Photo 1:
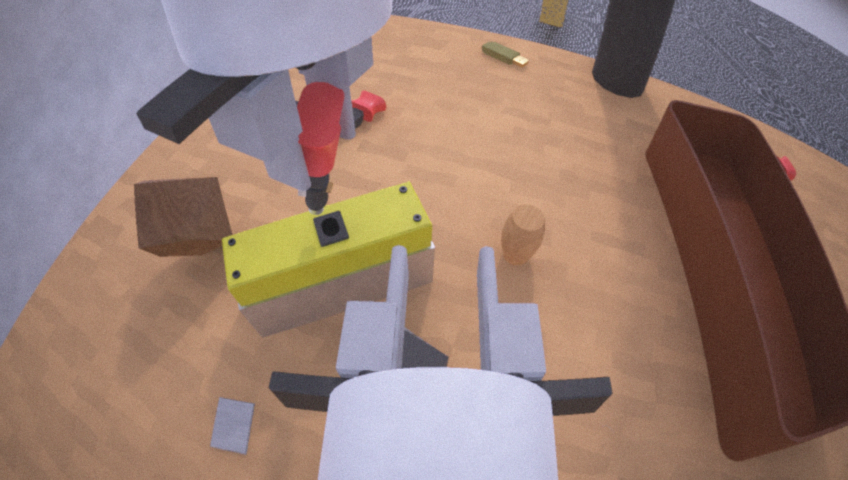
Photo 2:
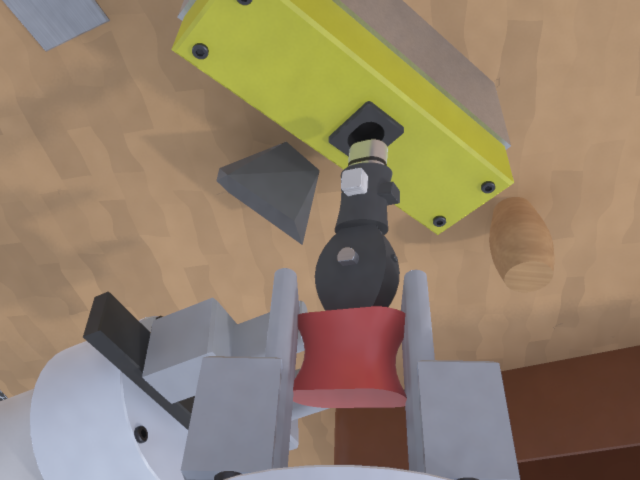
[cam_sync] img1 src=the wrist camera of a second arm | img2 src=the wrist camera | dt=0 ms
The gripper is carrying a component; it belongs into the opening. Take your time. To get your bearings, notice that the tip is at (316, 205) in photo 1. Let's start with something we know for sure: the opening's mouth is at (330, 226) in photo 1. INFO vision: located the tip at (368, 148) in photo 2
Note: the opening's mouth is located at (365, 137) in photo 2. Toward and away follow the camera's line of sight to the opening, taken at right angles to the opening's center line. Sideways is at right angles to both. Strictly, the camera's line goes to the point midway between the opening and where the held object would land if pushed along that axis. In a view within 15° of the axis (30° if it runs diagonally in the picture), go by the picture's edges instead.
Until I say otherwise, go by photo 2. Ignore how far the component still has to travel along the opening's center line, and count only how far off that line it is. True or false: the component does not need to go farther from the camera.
False
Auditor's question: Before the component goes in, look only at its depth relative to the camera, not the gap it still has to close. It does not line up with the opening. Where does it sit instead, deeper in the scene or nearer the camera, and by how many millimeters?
Nearer the camera, 5.5 mm
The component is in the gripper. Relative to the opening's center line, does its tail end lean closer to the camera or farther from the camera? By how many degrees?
farther, 16°
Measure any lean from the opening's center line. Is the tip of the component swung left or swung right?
It's swung right.
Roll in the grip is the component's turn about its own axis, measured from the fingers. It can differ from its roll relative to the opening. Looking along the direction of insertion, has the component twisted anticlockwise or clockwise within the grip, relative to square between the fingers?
anticlockwise
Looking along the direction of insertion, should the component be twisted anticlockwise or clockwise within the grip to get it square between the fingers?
clockwise
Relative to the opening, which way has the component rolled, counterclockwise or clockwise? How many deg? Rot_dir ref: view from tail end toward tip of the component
clockwise, 23°
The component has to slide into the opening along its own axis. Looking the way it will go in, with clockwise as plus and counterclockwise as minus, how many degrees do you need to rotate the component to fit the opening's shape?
-23°
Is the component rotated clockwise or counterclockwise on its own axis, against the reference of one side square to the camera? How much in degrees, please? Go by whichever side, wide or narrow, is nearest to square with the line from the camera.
counterclockwise, 27°
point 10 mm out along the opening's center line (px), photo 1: (326, 213)
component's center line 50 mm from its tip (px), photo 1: (317, 138)
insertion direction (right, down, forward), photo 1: [-0.01, 0.60, 0.80]
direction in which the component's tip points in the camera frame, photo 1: [-0.23, 0.41, 0.88]
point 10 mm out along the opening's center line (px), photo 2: (366, 160)
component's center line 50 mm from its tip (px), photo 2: (351, 334)
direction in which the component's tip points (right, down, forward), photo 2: [0.11, -0.88, 0.46]
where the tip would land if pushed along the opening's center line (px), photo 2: (368, 120)
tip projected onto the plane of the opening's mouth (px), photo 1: (321, 221)
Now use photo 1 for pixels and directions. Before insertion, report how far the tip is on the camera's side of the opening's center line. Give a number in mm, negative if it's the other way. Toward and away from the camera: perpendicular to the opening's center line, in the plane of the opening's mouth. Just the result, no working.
-4.3
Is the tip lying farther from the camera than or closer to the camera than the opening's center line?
farther
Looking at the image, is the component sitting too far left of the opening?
Yes
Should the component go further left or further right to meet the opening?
right
